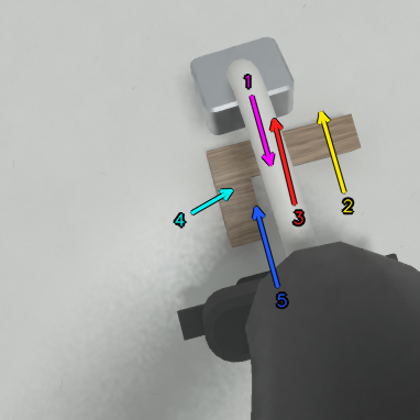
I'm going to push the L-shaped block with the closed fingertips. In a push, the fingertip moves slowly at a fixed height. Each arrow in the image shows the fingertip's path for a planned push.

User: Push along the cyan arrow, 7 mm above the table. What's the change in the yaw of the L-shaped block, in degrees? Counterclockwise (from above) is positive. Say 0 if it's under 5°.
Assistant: 0
